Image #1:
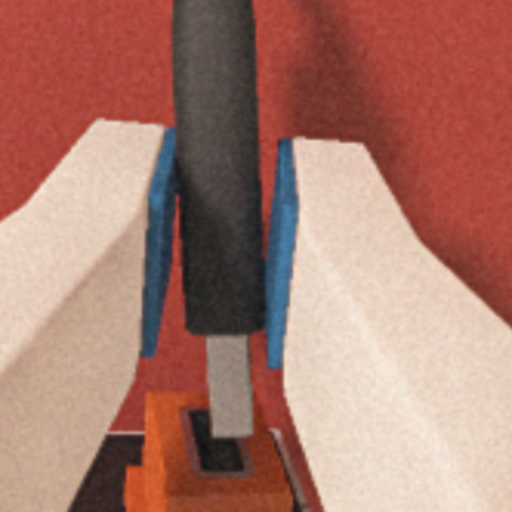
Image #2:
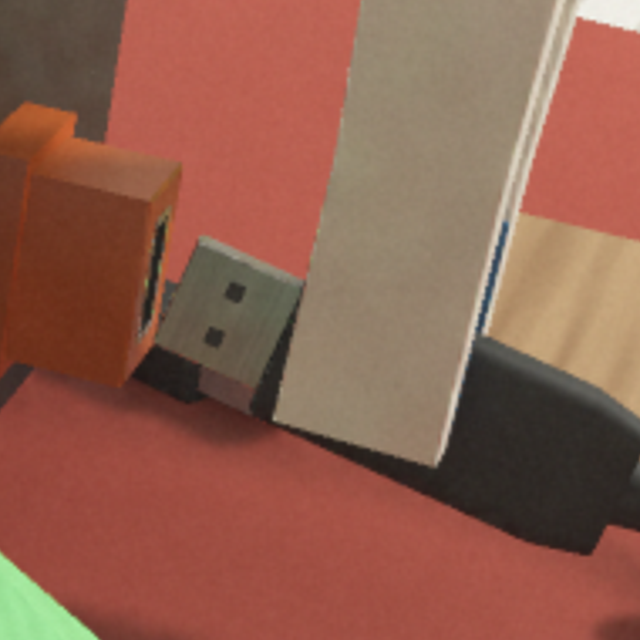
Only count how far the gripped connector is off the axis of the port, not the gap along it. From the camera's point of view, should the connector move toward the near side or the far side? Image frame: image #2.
Toward the far side.
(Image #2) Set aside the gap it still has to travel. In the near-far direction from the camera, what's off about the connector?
It's too near the camera.
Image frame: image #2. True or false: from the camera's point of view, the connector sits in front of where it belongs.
True
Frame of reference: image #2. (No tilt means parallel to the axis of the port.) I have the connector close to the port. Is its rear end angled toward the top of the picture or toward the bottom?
Bottom
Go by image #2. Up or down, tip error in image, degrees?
Up 11°
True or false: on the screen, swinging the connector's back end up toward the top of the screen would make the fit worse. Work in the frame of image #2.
False
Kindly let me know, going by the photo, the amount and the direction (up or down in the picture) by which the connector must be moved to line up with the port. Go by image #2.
Up, 0.7 mm
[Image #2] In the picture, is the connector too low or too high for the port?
It's too low in the picture.
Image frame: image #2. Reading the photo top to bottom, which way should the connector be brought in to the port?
Toward the top
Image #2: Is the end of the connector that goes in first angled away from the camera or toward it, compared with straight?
toward
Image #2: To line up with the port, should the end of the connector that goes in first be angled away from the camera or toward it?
away
